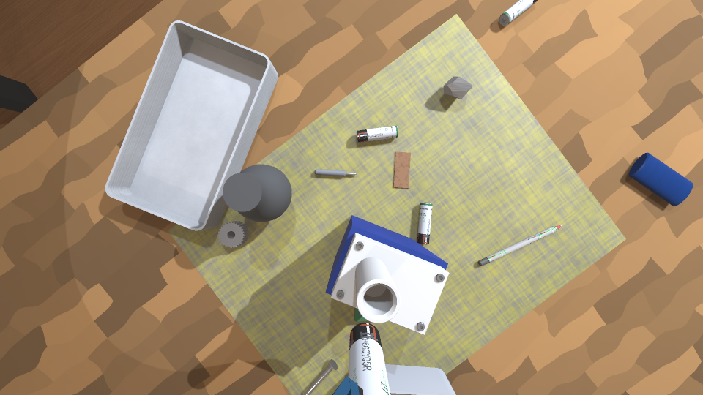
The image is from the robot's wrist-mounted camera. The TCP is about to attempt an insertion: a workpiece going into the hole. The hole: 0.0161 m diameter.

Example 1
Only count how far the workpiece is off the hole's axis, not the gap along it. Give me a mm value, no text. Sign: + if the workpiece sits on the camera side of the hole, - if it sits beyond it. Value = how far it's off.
-9.2
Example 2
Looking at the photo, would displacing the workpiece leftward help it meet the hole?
No
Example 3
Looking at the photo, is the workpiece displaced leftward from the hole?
Yes
